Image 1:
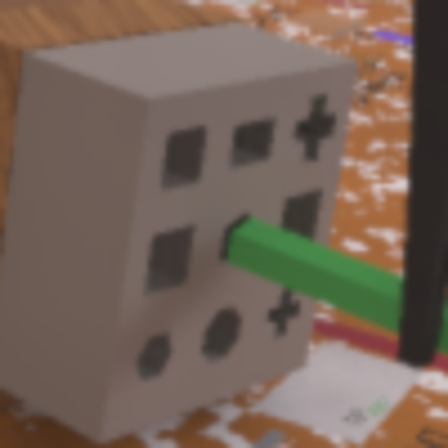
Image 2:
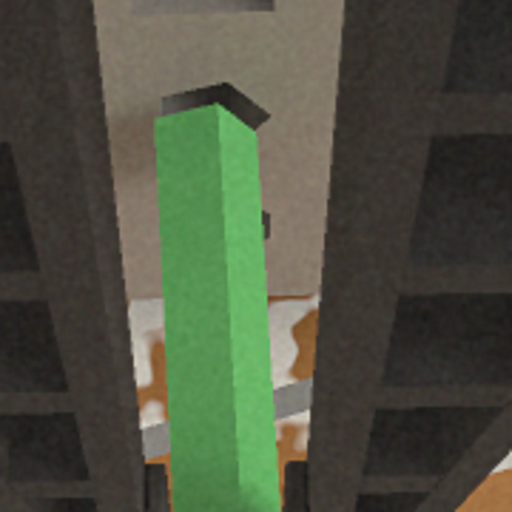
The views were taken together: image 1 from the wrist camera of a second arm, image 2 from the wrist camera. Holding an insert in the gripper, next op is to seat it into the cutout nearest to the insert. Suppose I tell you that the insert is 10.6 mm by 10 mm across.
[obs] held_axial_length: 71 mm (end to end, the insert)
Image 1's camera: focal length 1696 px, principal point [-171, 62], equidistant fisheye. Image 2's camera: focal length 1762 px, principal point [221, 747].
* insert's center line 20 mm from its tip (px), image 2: [210, 318]
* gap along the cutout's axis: 2.2 mm
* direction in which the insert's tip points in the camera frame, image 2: [-0.05, -0.97, 0.24]
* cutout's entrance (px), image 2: [210, 118]
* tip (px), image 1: [242, 243]

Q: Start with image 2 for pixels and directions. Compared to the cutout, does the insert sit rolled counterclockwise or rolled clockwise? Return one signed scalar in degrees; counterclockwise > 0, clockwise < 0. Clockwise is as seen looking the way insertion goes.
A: -1
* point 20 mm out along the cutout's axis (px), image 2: [212, 299]
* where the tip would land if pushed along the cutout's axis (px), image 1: [234, 240]
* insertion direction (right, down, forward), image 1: [-0.60, -0.26, 0.76]

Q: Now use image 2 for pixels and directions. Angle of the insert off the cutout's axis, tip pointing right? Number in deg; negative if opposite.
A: -2

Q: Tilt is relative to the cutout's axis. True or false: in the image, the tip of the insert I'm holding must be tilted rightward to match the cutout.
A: True
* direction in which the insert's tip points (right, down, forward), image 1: [-0.63, -0.25, 0.73]
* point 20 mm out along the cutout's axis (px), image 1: [314, 273]
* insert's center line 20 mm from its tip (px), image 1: [323, 276]
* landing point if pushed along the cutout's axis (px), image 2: [200, 116]
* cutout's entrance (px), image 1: [237, 240]
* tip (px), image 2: [200, 135]
